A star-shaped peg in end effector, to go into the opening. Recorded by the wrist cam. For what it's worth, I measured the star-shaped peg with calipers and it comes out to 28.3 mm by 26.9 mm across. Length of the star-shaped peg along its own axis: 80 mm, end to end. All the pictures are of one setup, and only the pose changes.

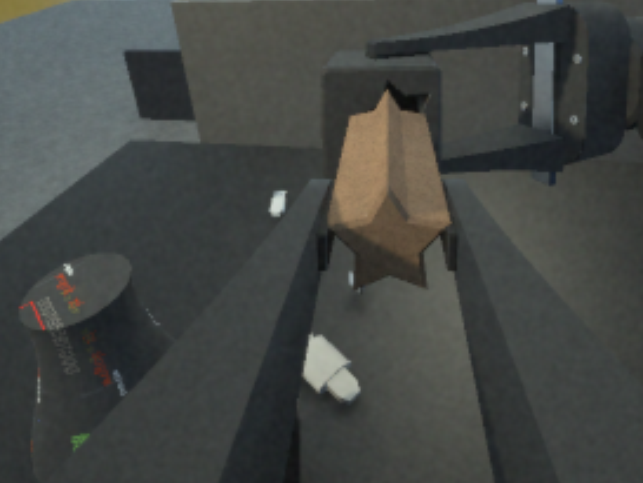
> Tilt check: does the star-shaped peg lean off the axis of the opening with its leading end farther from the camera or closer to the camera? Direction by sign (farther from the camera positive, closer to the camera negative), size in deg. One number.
-3.3
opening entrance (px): (399, 115)
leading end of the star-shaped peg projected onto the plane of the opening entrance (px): (387, 116)

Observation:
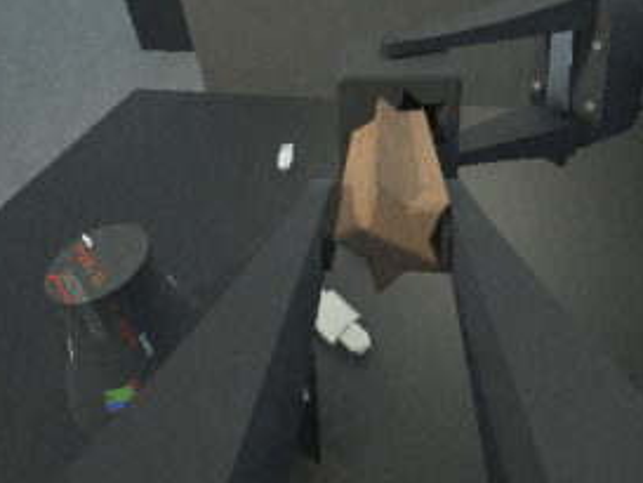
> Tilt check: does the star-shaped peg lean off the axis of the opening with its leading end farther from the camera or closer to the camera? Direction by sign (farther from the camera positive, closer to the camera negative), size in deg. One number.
7.6
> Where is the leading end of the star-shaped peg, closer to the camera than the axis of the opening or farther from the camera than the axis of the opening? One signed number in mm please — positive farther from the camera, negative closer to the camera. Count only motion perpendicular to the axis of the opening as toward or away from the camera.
-1.6
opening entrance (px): (416, 124)
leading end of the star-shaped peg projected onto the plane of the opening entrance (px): (391, 122)
